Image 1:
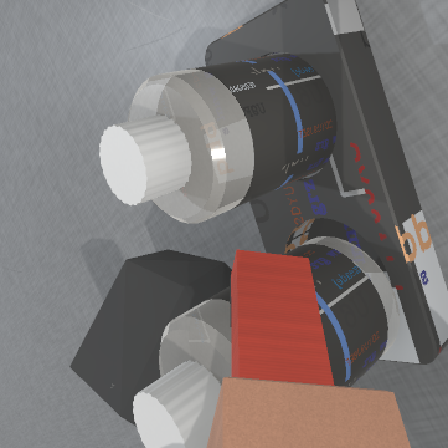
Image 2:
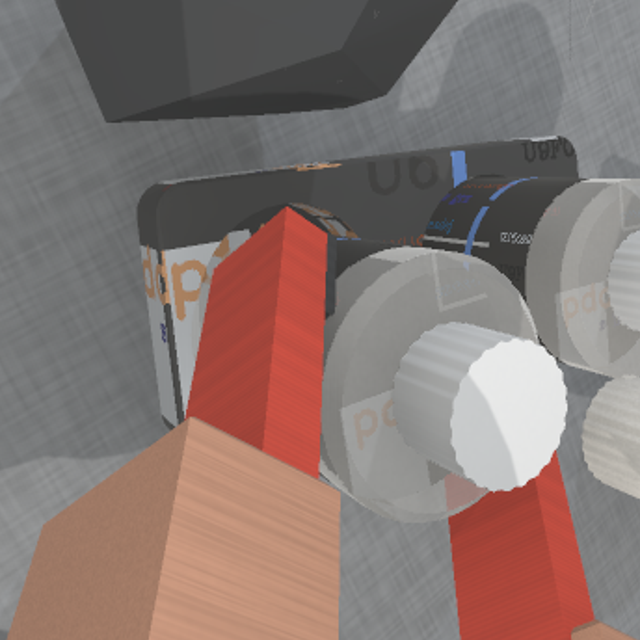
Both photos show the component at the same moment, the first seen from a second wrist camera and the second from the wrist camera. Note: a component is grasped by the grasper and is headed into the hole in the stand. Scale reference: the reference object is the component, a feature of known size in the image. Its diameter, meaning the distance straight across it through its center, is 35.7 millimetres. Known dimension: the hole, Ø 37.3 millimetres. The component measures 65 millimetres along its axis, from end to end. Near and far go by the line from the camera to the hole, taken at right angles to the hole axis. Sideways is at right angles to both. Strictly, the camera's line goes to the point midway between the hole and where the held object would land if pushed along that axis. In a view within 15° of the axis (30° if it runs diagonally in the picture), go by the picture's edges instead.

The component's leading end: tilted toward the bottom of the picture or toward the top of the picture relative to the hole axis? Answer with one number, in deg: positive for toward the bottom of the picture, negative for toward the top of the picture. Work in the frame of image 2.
0

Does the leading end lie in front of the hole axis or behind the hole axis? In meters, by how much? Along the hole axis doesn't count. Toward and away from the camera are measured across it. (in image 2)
0.0016 m in front

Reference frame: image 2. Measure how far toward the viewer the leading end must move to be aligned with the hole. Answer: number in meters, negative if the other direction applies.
-0.0016

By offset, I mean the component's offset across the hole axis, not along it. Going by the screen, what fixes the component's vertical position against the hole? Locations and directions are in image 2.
Bring it higher

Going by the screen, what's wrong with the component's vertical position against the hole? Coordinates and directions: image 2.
It's low
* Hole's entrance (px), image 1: (334, 280)
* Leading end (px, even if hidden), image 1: (345, 294)
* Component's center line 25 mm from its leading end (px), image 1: (288, 337)
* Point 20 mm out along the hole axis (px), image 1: (290, 311)
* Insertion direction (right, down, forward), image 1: [0.68, -0.23, 0.69]
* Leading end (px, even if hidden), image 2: (279, 323)
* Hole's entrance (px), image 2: (292, 300)
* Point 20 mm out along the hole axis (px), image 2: (343, 317)
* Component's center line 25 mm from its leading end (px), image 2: (344, 349)
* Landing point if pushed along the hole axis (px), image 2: (276, 322)
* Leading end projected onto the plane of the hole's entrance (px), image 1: (347, 292)

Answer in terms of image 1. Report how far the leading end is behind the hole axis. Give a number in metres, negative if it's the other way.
-0.0015

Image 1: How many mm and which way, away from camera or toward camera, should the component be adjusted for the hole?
1.5 mm away from the camera.
